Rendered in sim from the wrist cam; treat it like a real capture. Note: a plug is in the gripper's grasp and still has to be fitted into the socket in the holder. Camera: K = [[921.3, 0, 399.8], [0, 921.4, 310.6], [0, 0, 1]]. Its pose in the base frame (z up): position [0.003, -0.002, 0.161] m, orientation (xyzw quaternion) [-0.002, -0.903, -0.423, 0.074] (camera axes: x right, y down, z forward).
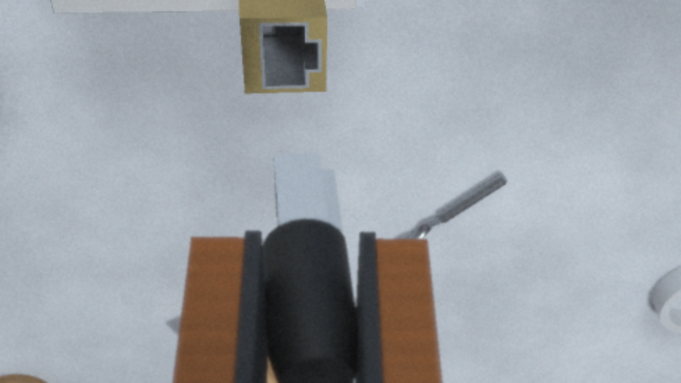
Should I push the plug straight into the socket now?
Yes. It's lined up and straight, so push it straight in.
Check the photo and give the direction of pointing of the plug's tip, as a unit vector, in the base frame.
[0.00, 0.00, -1.00]
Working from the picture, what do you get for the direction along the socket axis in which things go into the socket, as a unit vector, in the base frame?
[0.00, 0.00, -1.00]
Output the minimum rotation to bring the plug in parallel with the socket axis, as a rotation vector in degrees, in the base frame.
[0, 0, 0]
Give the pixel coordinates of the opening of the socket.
[284, 56]
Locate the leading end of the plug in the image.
[297, 182]
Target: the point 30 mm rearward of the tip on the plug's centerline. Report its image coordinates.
[312, 338]
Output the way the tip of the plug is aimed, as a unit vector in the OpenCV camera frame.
[-0.14, -0.76, 0.63]
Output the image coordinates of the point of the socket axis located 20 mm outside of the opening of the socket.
[292, 131]
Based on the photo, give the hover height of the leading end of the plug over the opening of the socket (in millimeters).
32.0 mm
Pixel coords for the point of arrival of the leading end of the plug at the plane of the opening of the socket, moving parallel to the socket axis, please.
[285, 56]
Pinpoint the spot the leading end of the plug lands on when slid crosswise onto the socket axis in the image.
[296, 182]
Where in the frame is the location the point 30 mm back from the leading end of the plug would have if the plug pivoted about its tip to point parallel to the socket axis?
[312, 338]
